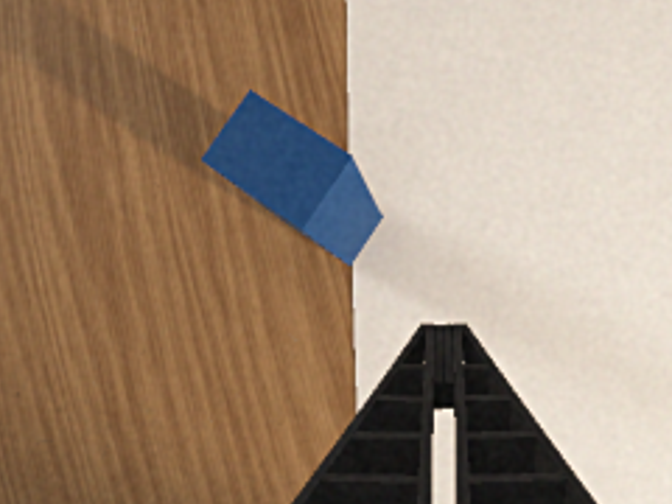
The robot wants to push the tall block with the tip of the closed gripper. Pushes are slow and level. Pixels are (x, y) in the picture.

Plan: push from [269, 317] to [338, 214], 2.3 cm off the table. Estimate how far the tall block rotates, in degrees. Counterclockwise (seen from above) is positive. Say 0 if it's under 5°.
39
